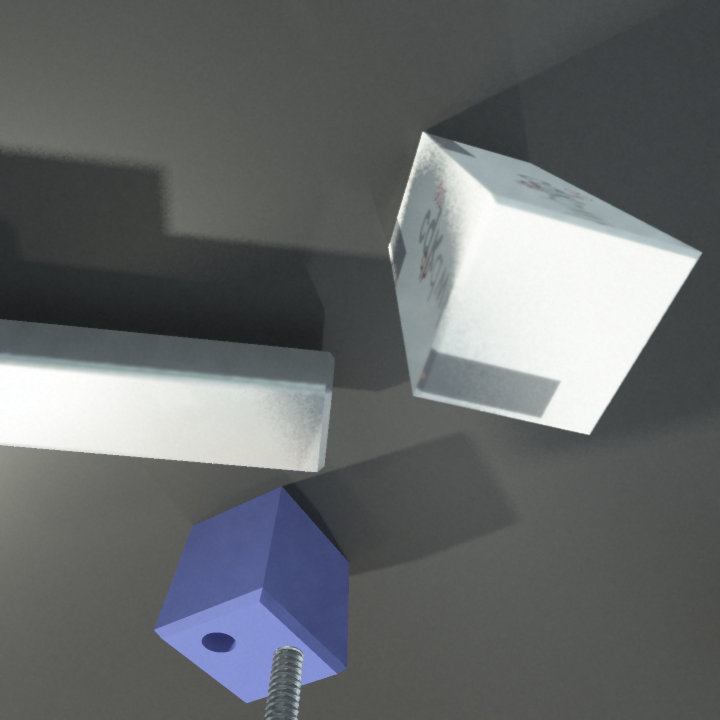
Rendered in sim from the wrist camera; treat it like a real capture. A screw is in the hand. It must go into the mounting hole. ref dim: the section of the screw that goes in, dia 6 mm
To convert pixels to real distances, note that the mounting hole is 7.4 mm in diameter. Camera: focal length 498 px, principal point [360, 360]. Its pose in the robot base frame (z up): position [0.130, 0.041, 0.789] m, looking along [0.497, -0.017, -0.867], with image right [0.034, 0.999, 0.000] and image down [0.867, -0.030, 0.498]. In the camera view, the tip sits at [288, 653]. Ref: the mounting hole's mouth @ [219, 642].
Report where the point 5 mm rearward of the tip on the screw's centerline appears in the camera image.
[285, 681]
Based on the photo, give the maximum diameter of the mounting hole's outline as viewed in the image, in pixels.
35 px
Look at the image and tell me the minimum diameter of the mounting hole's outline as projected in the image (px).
20 px
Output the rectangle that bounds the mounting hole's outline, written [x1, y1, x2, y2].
[201, 632, 236, 652]
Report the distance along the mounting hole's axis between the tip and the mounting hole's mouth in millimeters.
7.1 mm
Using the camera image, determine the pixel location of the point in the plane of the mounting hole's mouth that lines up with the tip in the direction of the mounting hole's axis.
[293, 618]
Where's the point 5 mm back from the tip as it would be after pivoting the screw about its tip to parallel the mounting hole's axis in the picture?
[285, 681]
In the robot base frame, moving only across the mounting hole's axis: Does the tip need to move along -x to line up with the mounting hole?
no
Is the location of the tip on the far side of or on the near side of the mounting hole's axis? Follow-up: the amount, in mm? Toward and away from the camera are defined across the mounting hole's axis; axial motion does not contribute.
near side, 11.6 mm
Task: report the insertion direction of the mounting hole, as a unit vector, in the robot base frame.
[0.00, 0.00, -1.00]
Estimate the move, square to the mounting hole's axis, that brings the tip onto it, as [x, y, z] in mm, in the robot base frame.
[7.8, -16.7, 0.0]
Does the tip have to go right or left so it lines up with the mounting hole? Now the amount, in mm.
left, 14.3 mm
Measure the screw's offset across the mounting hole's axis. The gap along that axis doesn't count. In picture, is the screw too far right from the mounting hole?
Yes
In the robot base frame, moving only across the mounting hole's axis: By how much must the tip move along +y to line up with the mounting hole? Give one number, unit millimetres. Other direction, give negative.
-16.7
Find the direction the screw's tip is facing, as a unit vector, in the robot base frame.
[0.00, 0.00, -1.00]
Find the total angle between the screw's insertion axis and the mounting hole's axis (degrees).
0°
